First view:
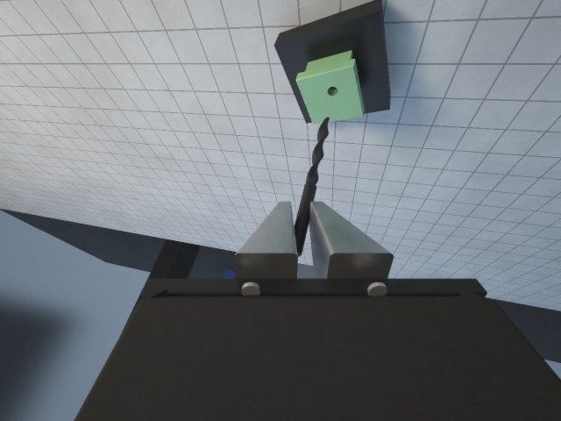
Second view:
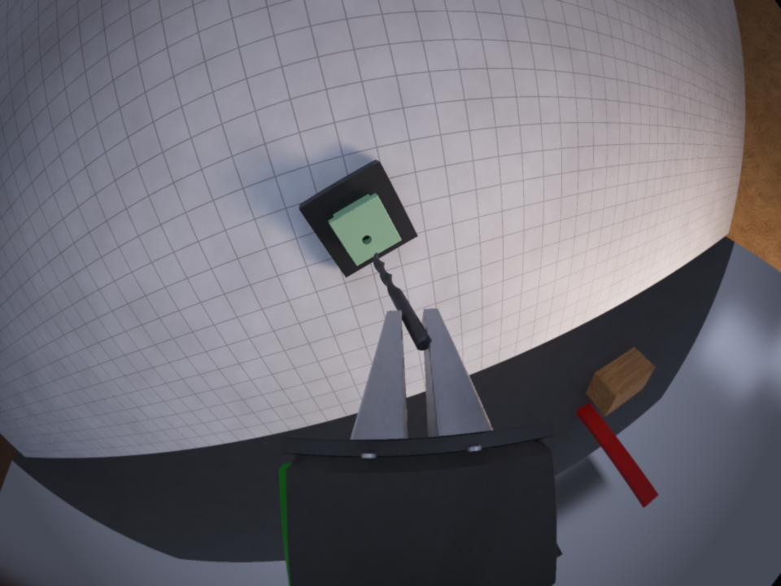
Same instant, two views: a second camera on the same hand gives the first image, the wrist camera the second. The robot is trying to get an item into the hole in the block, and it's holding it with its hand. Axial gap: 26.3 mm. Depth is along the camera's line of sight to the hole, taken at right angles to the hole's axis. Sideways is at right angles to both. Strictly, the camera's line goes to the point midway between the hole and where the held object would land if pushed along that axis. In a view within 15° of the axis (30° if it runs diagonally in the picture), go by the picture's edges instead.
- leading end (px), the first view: [326, 120]
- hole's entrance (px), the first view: [332, 91]
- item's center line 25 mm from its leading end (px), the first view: [318, 155]
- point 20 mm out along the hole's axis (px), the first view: [327, 113]
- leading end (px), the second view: [375, 257]
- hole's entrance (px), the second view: [367, 239]
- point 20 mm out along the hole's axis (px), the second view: [373, 252]
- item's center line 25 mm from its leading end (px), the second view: [386, 276]
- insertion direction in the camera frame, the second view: [-0.23, -0.50, 0.83]
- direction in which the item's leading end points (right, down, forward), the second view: [-0.24, -0.47, 0.85]
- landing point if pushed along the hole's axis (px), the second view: [367, 240]
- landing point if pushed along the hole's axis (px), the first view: [332, 90]
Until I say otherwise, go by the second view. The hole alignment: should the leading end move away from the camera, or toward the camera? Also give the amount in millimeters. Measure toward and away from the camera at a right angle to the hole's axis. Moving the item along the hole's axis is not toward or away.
toward, 1 mm
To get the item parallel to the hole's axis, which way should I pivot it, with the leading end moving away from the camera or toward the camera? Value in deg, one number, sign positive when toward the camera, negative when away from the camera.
+1
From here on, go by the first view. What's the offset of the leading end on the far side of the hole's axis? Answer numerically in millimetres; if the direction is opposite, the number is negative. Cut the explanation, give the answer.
-1
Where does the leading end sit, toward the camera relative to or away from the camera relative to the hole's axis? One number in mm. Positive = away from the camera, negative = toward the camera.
-1
